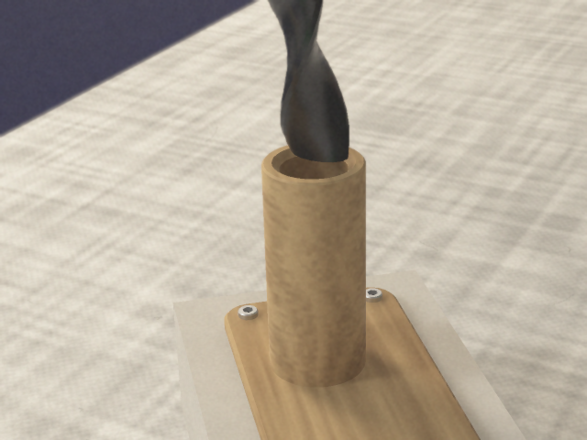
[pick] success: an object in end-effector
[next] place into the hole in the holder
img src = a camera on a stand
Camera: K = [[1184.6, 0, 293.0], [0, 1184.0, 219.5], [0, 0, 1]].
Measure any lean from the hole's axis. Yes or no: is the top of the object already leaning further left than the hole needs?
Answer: yes
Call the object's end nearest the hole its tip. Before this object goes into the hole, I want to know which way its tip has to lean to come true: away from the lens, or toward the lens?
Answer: Toward the lens
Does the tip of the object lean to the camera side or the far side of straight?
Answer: It leans to the far side, by 4°.
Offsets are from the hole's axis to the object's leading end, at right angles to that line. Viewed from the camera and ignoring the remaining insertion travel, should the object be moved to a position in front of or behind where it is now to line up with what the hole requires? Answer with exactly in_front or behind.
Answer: in_front
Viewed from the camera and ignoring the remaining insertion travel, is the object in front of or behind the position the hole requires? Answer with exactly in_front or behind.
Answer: behind
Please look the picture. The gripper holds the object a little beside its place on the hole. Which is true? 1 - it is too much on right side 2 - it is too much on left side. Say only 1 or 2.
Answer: 1
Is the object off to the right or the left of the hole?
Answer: It's off to the right.
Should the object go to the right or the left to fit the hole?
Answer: It should go to the left.
